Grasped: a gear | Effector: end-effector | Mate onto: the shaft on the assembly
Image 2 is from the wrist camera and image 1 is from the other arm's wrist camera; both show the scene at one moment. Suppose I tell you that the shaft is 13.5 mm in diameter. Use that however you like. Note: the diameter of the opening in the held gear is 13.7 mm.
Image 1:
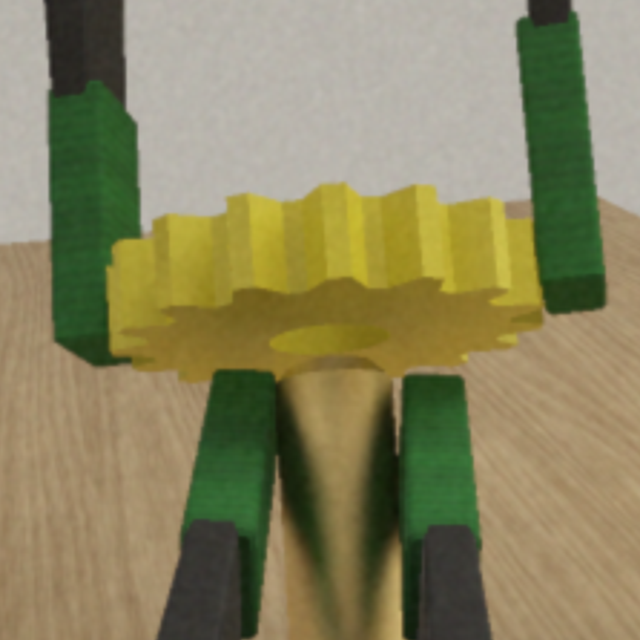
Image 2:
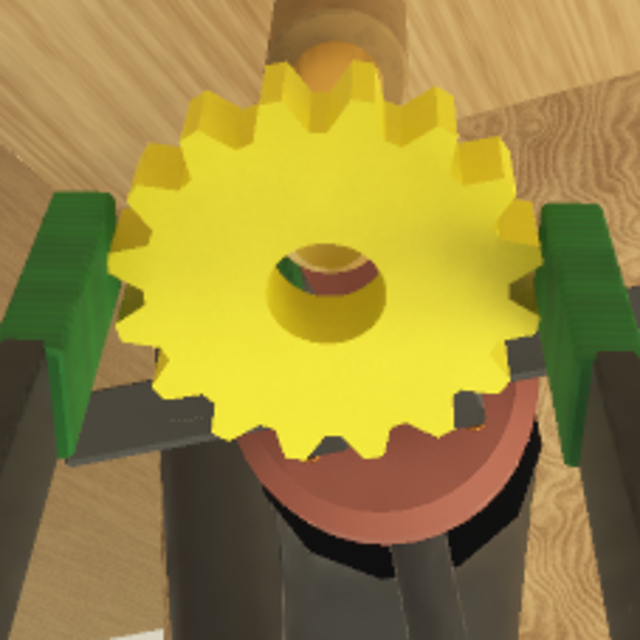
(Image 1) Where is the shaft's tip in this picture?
(331, 365)

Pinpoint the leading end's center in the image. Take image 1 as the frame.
(330, 339)

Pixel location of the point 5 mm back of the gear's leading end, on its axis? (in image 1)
(326, 297)

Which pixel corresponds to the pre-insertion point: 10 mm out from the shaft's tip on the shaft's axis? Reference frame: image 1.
(325, 280)

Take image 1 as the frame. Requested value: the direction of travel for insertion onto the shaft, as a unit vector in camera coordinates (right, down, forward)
[0.07, 0.98, -0.17]

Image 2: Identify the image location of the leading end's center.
(328, 248)

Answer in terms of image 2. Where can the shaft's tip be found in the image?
(329, 235)

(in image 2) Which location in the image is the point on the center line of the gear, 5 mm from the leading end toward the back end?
(327, 272)

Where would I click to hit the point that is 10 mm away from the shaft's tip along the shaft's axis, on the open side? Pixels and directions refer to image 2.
(327, 282)

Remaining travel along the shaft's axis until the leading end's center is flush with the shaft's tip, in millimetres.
3.0 mm

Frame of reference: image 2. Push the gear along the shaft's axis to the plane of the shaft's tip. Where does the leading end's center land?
(329, 235)

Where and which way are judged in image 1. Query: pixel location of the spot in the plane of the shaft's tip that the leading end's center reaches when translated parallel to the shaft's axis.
(331, 365)
